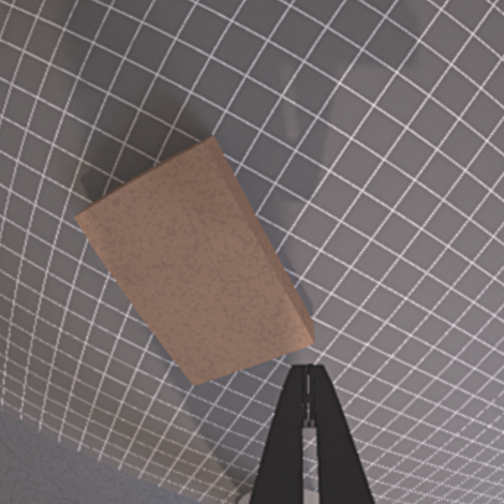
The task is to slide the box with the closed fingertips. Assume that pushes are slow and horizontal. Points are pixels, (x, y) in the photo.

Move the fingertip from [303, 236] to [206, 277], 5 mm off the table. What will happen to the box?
It slides, and turns clockwise by about 10° (seen from above).
